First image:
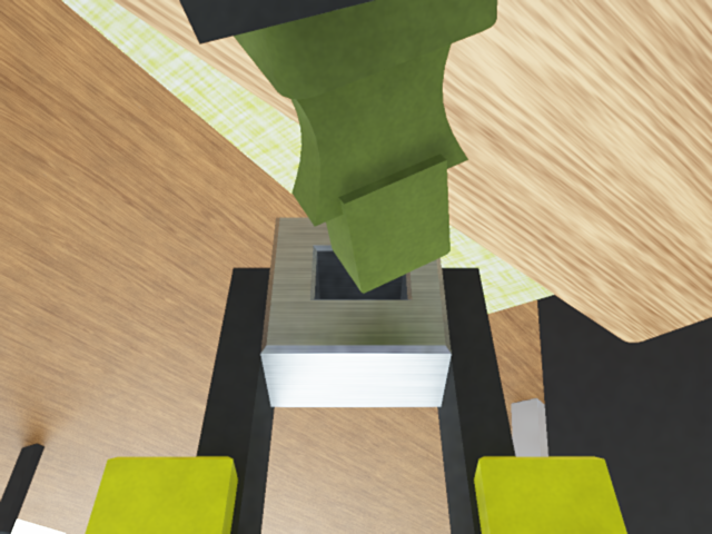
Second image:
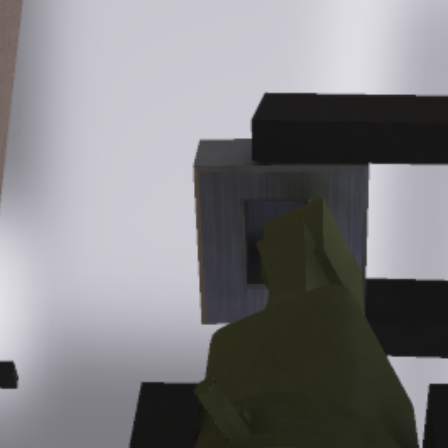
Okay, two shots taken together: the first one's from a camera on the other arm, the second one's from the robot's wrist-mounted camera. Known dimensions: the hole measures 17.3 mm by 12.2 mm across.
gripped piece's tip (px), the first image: (390, 253)
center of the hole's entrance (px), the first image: (360, 271)
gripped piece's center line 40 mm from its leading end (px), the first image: (360, 33)
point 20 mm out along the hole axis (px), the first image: (361, 194)
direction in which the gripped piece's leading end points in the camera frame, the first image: [0.13, 0.67, 0.73]
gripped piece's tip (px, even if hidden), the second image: (313, 244)
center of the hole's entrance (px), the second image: (276, 244)
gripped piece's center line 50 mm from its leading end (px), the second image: (314, 415)
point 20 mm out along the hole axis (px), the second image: (276, 285)
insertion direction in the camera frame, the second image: [-0.03, -0.46, 0.89]
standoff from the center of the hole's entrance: 12.9 mm
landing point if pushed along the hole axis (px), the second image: (311, 220)
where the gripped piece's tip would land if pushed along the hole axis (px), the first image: (387, 300)
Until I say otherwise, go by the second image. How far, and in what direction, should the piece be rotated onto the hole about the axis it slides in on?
26 degrees clockwise
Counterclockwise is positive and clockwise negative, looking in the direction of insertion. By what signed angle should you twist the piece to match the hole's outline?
-26°
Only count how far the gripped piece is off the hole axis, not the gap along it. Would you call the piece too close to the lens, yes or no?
Yes
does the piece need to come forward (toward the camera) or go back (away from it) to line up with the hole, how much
back, 4.7 mm
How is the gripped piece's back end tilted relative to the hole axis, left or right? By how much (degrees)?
left, 2°
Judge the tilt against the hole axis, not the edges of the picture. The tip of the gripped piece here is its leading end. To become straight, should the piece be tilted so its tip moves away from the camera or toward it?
It should be tilted so its tip moves away from the camera.
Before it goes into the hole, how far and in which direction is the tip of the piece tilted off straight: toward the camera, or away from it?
8° toward the camera
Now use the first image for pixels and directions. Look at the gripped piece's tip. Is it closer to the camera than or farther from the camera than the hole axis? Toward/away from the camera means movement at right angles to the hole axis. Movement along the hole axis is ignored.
closer
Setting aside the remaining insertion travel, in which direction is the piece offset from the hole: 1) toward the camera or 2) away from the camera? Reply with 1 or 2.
1
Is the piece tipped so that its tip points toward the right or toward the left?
Its tip points toward the right.
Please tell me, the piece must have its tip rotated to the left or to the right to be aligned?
To the left.
